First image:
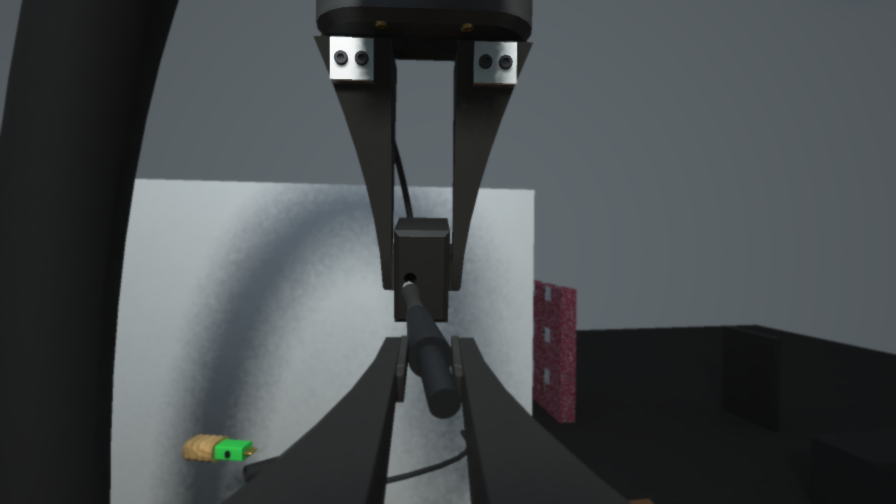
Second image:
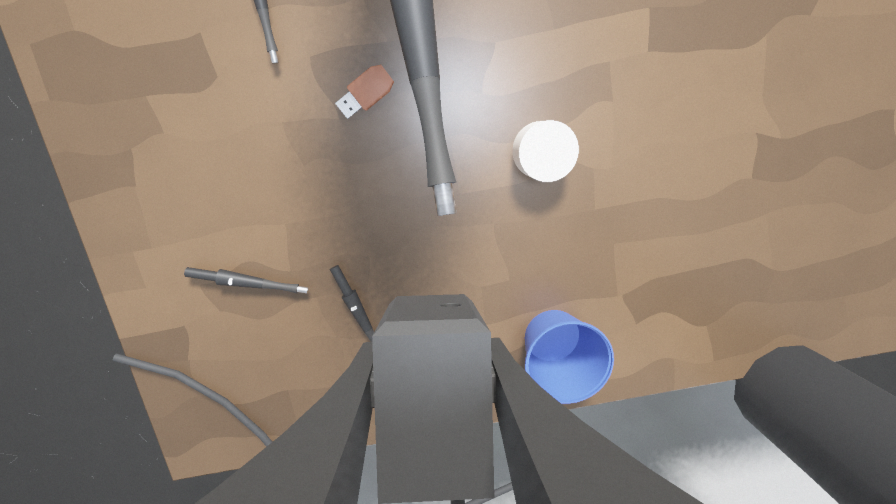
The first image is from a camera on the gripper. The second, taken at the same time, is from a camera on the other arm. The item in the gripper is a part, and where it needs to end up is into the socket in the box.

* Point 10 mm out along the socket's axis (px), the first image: [409, 286]
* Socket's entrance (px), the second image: [450, 304]
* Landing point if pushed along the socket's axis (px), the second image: [449, 307]
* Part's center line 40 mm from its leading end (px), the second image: [417, 35]

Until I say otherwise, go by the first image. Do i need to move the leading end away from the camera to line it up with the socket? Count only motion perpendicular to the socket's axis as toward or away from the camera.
Yes
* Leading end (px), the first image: [408, 287]

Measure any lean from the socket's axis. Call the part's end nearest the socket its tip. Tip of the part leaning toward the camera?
No
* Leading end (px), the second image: [447, 214]
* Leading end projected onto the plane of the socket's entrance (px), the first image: [411, 271]
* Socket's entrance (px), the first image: [410, 279]
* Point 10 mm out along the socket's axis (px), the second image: [449, 262]

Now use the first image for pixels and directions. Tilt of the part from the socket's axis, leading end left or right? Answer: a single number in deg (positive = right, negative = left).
-8

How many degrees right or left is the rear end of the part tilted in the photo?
8° right.
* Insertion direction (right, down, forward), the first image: [-0.03, -0.23, 0.97]
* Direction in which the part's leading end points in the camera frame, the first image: [-0.17, -0.22, 0.96]
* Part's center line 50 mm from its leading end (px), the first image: [425, 341]

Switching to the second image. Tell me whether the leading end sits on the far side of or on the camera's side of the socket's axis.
Camera's side

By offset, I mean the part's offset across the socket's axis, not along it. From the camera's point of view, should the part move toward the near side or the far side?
Toward the far side.
